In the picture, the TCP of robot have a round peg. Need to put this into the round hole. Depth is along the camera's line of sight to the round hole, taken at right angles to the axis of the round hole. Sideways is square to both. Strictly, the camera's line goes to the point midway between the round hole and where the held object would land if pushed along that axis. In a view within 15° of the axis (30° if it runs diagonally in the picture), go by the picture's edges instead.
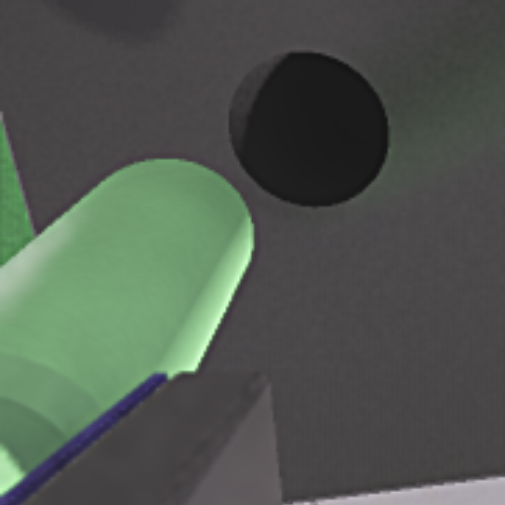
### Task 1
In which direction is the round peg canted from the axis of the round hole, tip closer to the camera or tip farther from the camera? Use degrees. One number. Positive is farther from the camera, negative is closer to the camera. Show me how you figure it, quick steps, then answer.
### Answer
If it were straight, the round peg would be seen about 32° from end-on
It's seen about 15° from end-on
Its back end leans 32 - 15 = 17° closer to the camera, so its tip points farther from the camera
So: 17

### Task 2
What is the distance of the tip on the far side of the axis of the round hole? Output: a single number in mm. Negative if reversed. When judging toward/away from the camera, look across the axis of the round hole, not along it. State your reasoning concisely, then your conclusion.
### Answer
Tip at (169, 233), round hole at (309, 130)
Gap along the axis ≈ 13.1 mm
Pushed straight in, it lands at (232, 194)
Its miss has a component of 100.2 px farther from the camera
Scale that way ≈ 9.36 px/mm
Offset = 100.2 / 9.36 = 10.7 mm
So: 10.7

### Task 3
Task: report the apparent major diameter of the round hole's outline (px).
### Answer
166 px

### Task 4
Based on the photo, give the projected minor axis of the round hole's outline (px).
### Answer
150 px

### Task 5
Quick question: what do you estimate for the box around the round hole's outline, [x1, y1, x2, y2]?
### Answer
[228, 51, 389, 207]

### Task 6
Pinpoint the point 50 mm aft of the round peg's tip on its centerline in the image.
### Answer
(31, 409)
